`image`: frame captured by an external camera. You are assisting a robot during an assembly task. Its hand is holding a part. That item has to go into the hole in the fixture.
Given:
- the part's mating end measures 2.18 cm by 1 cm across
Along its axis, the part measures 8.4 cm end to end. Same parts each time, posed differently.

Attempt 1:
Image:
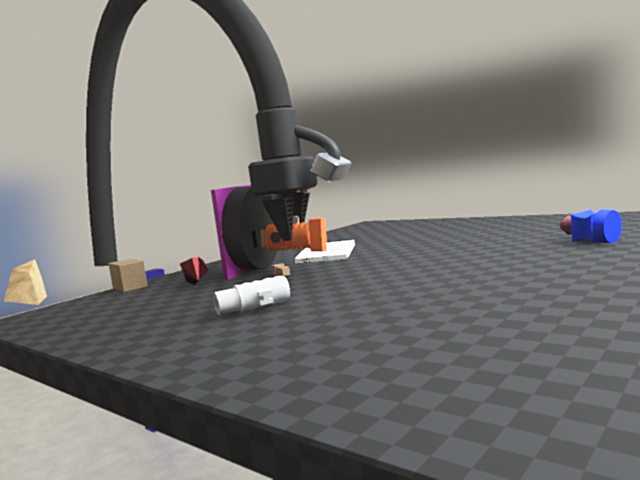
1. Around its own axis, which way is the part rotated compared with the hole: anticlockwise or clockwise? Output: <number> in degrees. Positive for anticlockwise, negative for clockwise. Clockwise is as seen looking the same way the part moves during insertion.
-8

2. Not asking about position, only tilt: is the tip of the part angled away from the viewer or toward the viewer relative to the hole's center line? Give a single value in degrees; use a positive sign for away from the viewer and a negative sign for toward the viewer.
1

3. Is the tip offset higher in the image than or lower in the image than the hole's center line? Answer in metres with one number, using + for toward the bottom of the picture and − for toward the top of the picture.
-0.0006

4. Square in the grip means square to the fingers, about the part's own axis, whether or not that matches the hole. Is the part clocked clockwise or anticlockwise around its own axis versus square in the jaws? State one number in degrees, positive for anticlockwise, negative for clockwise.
-8

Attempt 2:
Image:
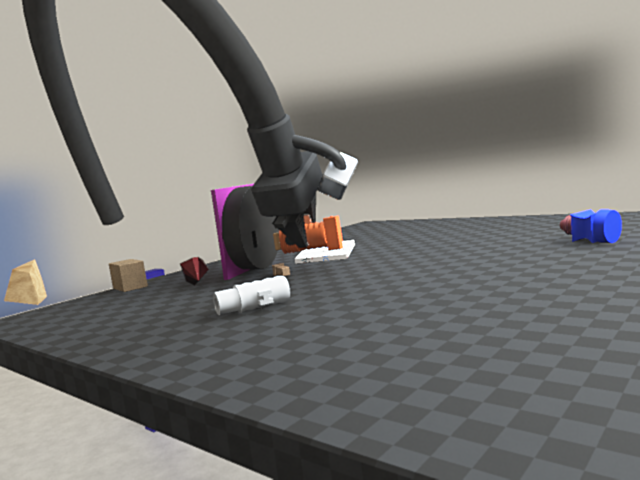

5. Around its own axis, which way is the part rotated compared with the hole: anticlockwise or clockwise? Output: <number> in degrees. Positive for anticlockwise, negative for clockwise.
-4

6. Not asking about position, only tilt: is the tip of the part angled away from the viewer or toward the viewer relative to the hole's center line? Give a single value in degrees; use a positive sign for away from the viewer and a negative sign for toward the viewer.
-4

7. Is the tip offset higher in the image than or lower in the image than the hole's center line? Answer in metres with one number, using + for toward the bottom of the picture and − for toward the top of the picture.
0.0048

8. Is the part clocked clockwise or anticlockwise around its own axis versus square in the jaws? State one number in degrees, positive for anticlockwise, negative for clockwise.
-30
